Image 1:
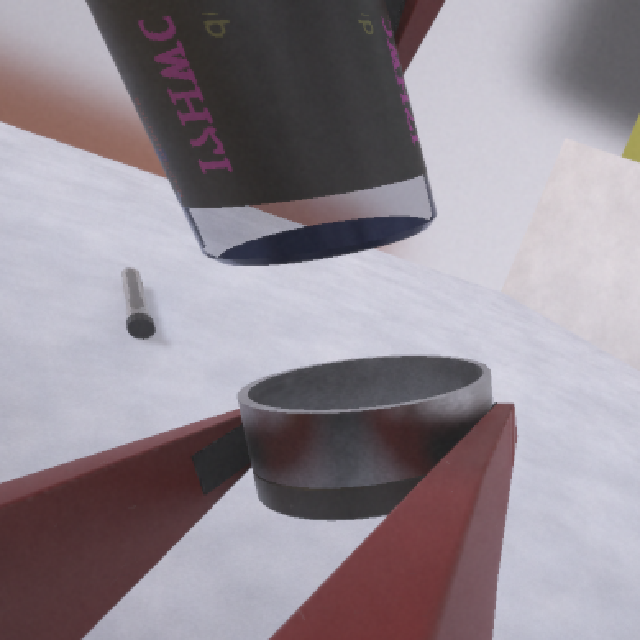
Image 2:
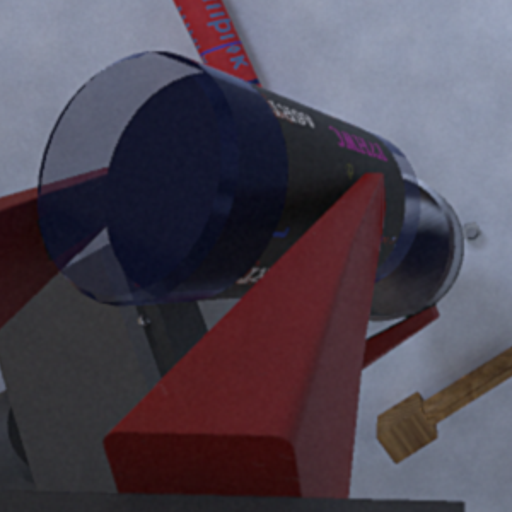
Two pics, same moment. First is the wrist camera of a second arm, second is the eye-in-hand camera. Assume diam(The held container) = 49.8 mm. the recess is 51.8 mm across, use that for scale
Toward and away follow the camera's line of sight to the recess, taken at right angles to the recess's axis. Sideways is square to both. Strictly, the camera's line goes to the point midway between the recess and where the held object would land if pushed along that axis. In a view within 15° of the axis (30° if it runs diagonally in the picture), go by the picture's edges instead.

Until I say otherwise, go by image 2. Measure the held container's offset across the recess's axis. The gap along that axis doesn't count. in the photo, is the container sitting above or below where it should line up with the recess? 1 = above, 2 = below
1
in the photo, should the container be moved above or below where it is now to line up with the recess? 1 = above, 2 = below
2
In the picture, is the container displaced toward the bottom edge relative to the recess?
No
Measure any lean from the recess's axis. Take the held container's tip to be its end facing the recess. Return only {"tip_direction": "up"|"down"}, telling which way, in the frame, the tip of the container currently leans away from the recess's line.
{"tip_direction": "up"}
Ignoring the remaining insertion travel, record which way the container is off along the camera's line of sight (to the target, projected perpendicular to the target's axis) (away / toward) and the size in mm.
Away, 2.4 mm
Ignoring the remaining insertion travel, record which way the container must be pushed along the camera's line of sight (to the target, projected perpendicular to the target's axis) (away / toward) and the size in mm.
Toward, 2.4 mm
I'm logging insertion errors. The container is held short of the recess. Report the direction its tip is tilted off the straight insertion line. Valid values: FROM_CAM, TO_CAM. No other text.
TO_CAM
